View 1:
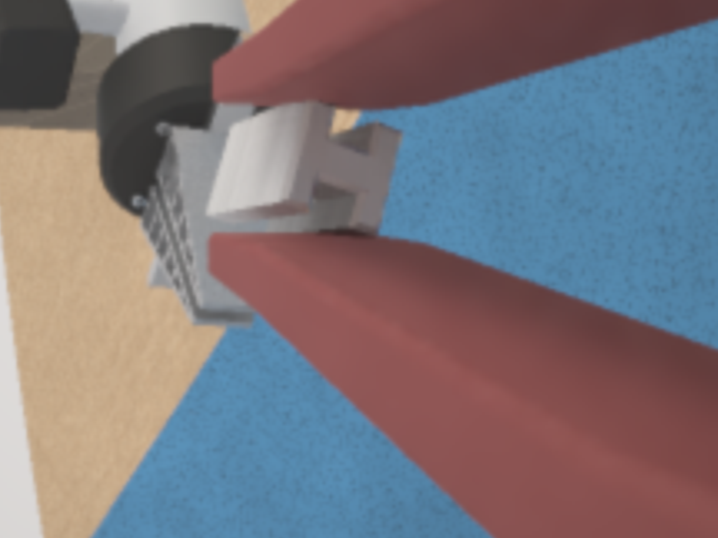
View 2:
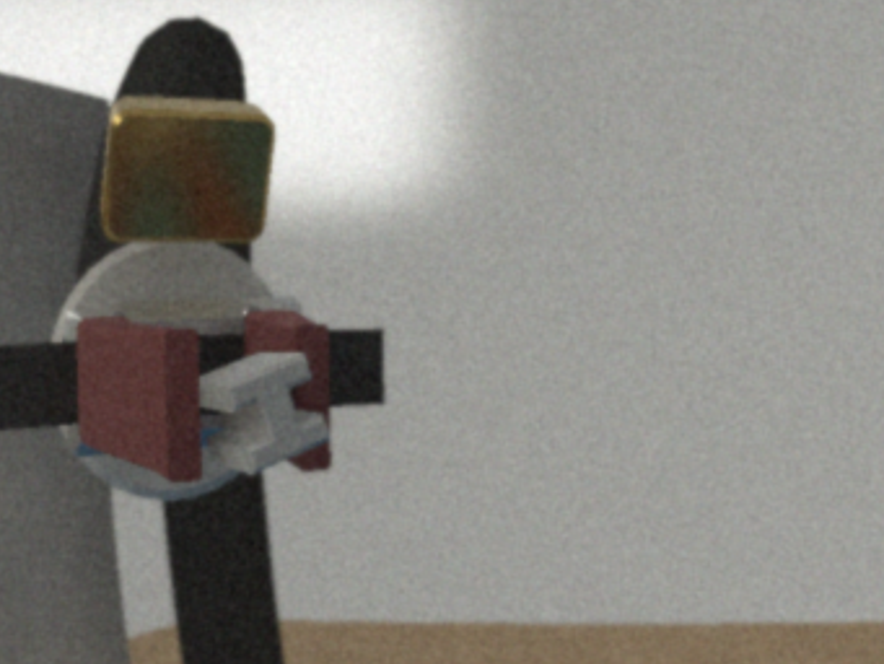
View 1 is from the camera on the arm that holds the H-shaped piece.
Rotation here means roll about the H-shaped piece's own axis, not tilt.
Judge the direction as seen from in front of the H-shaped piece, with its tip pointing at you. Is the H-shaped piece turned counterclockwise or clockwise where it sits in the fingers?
Counterclockwise
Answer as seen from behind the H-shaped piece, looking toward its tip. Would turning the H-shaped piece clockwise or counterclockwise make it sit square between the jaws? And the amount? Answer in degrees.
Counterclockwise, 17 degrees
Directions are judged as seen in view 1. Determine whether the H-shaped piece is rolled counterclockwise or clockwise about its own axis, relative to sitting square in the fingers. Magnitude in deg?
Clockwise, 17 degrees
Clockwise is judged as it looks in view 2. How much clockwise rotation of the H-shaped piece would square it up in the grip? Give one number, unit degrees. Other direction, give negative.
17
